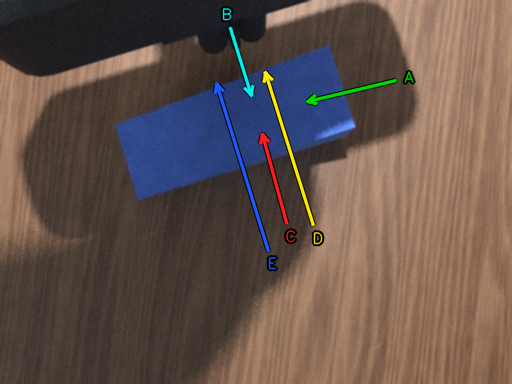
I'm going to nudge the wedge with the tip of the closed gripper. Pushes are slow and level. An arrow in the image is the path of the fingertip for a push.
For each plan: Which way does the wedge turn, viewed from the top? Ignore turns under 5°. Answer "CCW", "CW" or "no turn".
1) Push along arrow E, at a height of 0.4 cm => CW
